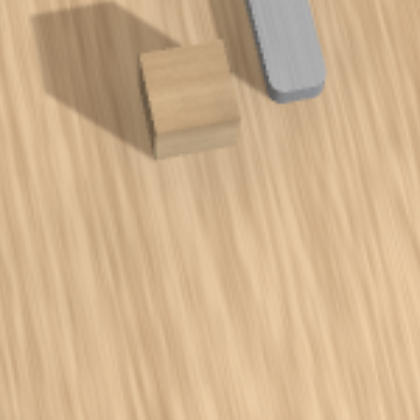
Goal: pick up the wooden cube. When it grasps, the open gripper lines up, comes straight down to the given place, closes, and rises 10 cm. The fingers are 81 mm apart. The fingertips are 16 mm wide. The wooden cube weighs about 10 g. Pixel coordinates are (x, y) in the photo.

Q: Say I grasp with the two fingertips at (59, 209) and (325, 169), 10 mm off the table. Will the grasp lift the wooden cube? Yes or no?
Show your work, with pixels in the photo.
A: Way in: clear.
Between the pads: nothing. They close 6 mm to the side of it.
Answer: No
